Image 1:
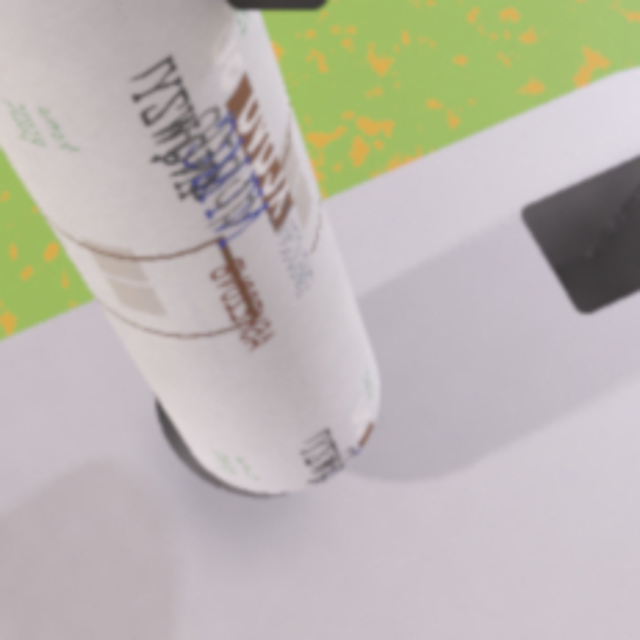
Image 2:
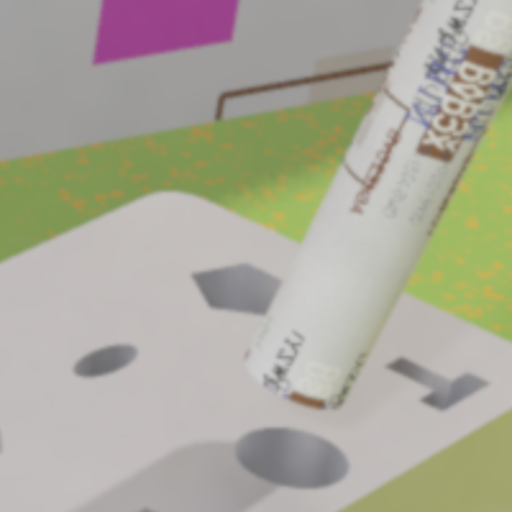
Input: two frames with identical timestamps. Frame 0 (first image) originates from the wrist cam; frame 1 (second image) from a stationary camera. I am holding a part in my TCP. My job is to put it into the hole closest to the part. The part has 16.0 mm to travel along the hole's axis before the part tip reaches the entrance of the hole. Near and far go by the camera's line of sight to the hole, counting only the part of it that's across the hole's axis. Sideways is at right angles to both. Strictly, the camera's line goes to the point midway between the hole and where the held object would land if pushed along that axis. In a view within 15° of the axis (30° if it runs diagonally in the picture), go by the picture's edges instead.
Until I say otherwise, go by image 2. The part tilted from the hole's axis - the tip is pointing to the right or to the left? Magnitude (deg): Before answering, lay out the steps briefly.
Tip at [294, 379]
50 mm back along its center line: [406, 161]
If it were straight, that would be at [339, 153]
The difference has a component of 67.5 px to the right
At about 5.47 px/mm, that's 67.5 / 5.47 = 12.3 mm
Its upper end leans asin(12.3 / 50) = 14° that way, so its tip points to the left
Answer: 14° left
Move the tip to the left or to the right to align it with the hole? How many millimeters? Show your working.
Tip at [294, 379], hole at [291, 457]
Gap along the axis ≈ 16.0 mm
Pushed straight in, it lands at [281, 447]
Its miss has a component of 12.1 px to the left
Scale that way ≈ 5.18 px/mm
Offset = 12.1 / 5.18 = 2.3 mm
Answer: 2.3 mm right
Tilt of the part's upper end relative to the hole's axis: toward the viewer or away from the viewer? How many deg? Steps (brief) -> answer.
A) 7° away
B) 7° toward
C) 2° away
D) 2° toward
If it were straight, the part would be seen about 60° from end-on
It's seen about 67° from end-on
Its upper end leans 67 - 60 = 7° away from the viewer, so its tip points toward the viewer
Answer: A
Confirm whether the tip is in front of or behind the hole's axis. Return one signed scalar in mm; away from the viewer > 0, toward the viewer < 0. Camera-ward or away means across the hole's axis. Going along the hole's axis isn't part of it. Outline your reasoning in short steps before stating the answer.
Image 2: tip at [294, 379], hole at [291, 457]
Image 1: tip at [275, 391], hole at [255, 395]
Let g be the gap along the axis, d the offset away from image 2's camera, and s the offset to the right in image 2
s ≈ -2.3 mm
In image 2 it looks 15.3 mm out along the axis: 0.86 g + 0.52 d = 15.3
In image 1 it looks 1.2 mm out along the axis: 0.28 g - 0.94 d + 0.19 s = 1.2
Solving: g = 16.0 mm, d = 3.0 mm
Answer: 3.0
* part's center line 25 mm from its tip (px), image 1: [234, 304]
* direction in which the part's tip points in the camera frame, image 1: [0.26, 0.49, 0.83]
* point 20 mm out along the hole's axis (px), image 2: [308, 371]
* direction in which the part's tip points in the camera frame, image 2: [-0.31, 0.83, 0.46]
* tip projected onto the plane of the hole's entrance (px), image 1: [258, 430]
